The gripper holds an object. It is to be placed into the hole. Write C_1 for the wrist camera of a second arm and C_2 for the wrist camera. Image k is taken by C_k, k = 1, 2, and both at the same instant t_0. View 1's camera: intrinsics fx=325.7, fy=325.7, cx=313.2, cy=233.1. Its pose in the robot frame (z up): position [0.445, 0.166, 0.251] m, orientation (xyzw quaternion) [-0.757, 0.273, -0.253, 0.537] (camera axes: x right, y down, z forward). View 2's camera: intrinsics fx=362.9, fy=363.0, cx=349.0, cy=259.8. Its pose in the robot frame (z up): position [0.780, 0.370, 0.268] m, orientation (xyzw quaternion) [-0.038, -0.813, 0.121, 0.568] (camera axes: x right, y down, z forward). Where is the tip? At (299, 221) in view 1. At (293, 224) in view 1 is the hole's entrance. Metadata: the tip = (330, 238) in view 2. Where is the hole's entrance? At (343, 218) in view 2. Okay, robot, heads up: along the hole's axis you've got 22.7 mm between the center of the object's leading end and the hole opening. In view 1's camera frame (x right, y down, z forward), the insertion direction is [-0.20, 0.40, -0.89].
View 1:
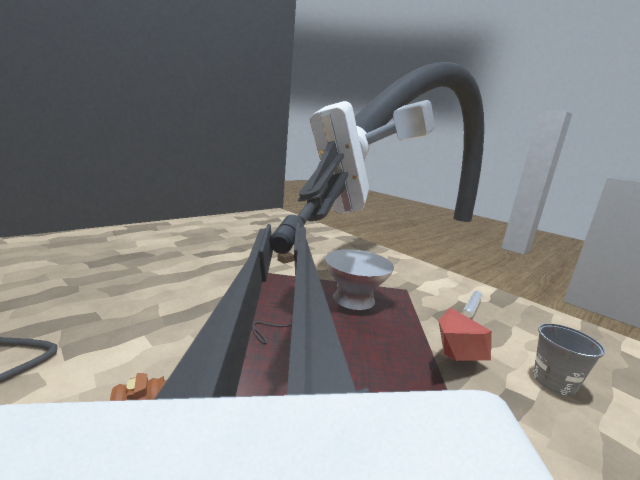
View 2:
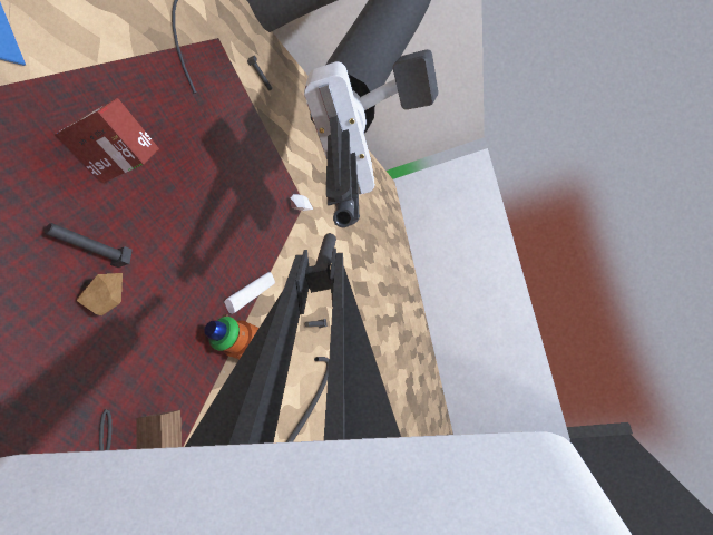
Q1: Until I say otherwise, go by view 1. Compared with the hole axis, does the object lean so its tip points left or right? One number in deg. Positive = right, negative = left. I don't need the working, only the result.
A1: -1
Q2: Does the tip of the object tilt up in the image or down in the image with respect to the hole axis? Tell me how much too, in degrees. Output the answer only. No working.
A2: 1° up
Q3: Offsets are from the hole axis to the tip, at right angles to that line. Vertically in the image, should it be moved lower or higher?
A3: Higher
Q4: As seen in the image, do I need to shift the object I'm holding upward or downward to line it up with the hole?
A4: upward
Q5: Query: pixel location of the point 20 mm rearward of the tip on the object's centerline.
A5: (306, 211)
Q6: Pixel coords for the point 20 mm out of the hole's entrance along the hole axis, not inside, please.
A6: (301, 212)
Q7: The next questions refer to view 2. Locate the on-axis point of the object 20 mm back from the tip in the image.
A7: (326, 253)
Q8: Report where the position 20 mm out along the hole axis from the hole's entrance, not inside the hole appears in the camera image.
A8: (341, 230)
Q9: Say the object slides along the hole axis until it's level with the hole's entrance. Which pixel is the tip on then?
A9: (333, 224)
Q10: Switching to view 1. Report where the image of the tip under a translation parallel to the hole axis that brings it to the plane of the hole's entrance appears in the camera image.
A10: (290, 235)
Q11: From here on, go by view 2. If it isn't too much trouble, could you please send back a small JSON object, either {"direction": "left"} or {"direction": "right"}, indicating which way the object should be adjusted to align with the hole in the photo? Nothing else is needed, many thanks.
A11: {"direction": "right"}
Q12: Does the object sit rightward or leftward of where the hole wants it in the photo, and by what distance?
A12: Leftward, 5.5 mm
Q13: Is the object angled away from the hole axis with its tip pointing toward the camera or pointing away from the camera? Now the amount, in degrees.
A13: 0°
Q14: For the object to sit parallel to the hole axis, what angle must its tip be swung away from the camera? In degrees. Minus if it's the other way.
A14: 0
